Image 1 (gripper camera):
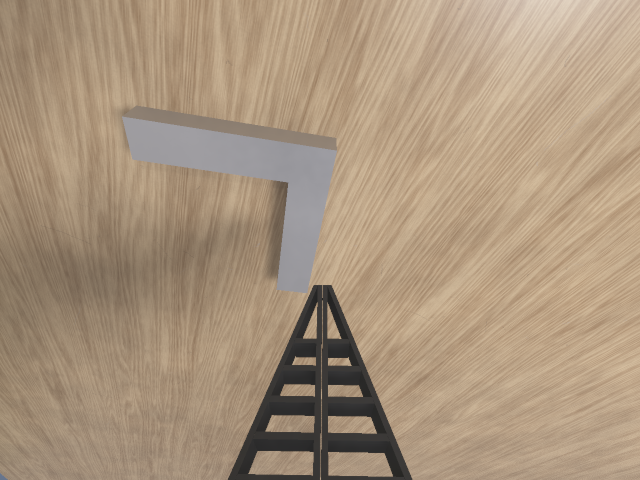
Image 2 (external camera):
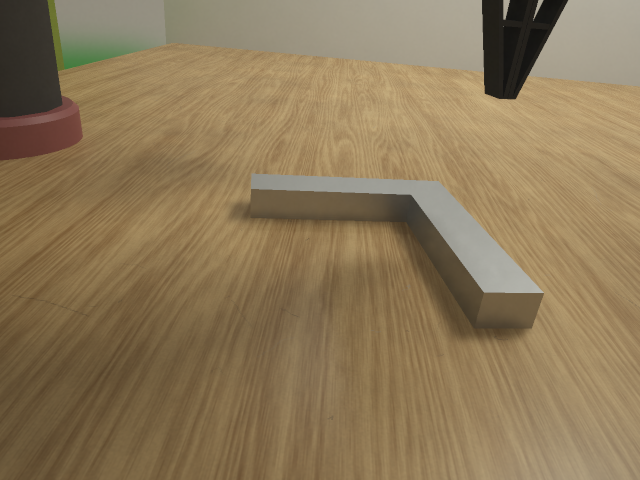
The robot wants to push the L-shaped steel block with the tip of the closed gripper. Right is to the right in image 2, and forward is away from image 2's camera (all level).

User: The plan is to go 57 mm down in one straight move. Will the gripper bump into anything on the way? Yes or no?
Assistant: Yes
